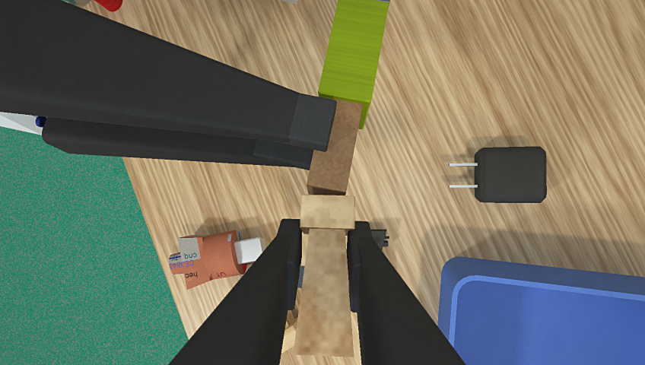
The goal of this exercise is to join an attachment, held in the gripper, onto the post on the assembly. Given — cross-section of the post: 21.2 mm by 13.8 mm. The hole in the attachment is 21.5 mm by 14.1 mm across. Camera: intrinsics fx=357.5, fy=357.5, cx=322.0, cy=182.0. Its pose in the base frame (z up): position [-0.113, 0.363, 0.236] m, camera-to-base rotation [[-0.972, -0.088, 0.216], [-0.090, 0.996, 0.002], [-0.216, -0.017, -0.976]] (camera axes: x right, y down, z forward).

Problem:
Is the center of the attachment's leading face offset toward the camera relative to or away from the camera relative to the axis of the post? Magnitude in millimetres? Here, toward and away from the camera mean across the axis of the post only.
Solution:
2.6 mm away
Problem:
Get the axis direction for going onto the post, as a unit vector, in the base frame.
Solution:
[-0.06, -0.97, -0.25]
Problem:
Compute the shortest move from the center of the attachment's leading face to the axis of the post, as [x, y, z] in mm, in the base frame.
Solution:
[0.6, -0.7, 2.7]
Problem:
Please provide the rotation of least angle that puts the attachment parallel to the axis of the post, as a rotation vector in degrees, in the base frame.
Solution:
[2, 2, -9]
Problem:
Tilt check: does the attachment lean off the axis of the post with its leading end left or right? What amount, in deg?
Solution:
9° left
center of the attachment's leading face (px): [328, 201]
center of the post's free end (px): [326, 194]
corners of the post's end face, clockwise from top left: [306, 184], [346, 192], [342, 203], [308, 196]
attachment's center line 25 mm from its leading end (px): [326, 270]
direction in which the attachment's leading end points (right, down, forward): [0.03, -0.97, 0.24]
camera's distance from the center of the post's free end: 13.2 cm
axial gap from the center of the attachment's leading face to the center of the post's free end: 2.0 mm
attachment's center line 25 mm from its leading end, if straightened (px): [314, 269]
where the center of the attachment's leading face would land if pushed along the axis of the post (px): [329, 196]
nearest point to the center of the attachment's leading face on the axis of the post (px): [325, 199]
